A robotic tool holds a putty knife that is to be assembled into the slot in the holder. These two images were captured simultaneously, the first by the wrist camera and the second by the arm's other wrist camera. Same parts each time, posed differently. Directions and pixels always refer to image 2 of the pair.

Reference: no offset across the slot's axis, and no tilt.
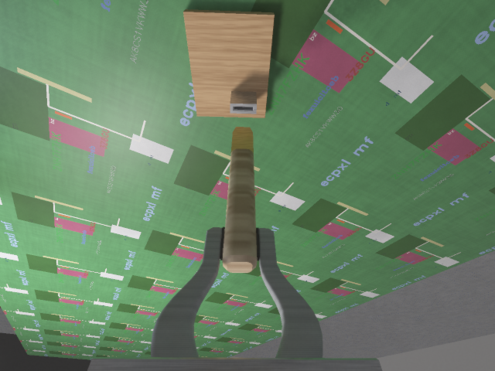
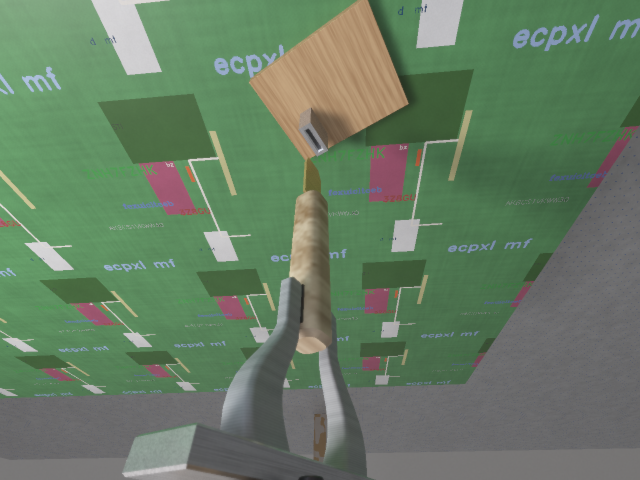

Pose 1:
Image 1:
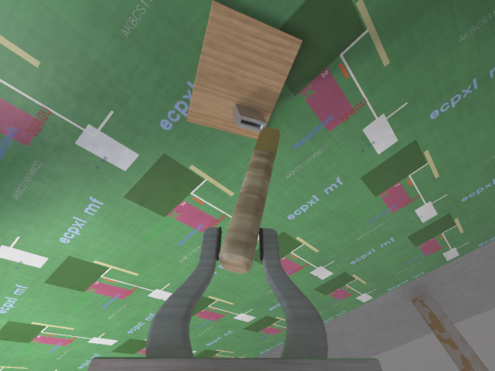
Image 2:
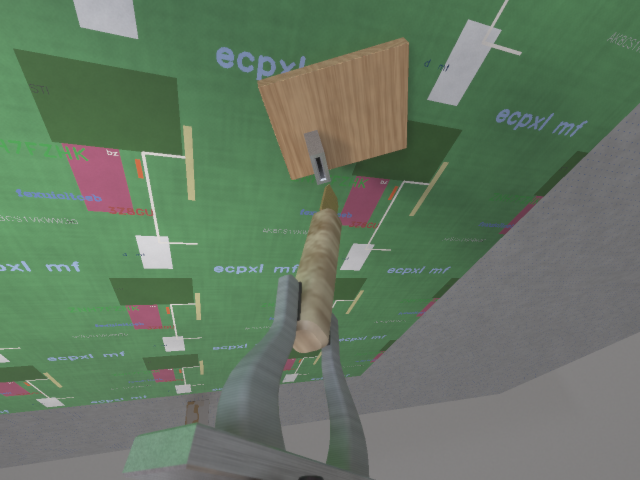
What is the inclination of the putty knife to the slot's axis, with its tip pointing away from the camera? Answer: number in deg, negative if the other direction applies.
+19.3
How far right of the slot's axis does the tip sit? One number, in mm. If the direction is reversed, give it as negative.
+3.3
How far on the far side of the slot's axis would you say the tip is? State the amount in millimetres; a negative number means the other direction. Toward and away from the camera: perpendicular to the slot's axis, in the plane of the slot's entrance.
+13.6
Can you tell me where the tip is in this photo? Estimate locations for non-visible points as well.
[332, 191]
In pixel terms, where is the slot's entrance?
[320, 169]

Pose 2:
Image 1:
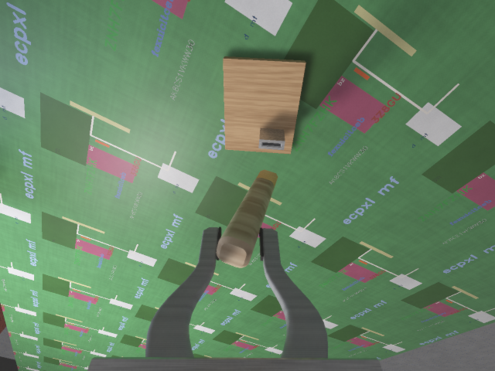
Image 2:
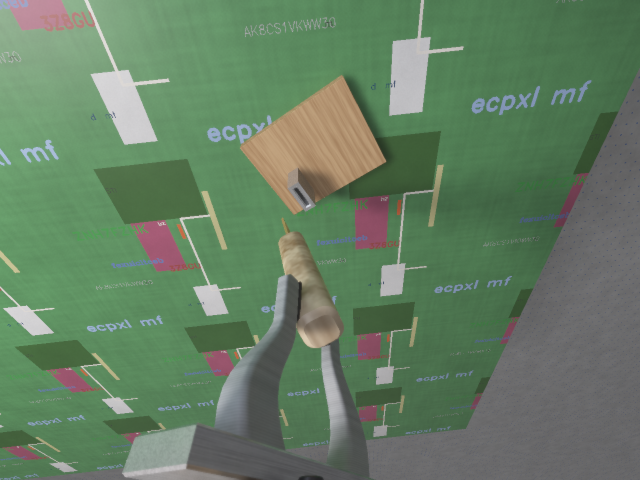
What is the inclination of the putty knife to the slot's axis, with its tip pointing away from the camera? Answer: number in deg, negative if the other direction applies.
+16.3
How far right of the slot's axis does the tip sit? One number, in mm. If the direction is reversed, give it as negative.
-10.8
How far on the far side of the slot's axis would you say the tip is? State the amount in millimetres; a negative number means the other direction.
+7.2
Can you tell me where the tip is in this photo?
[286, 224]
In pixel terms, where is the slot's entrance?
[301, 197]

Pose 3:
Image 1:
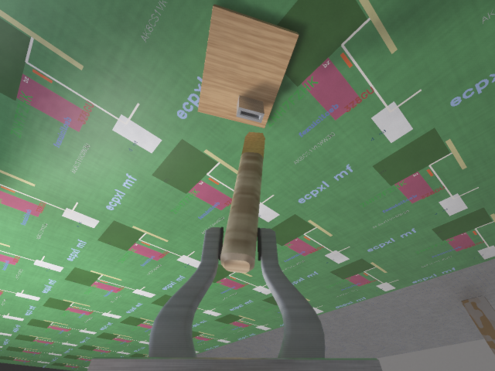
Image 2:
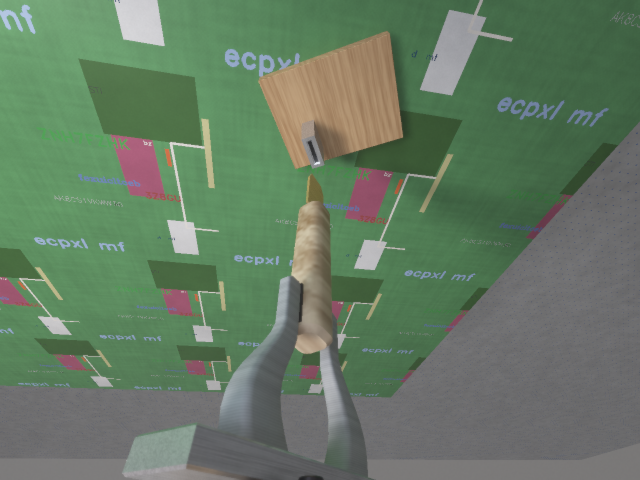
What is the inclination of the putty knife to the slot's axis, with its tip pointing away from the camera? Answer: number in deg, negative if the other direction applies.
+5.7
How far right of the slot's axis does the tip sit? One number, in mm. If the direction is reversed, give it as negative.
+1.3
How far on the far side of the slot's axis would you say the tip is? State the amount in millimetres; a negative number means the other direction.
+3.8
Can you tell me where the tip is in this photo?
[316, 180]
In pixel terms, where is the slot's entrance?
[313, 152]
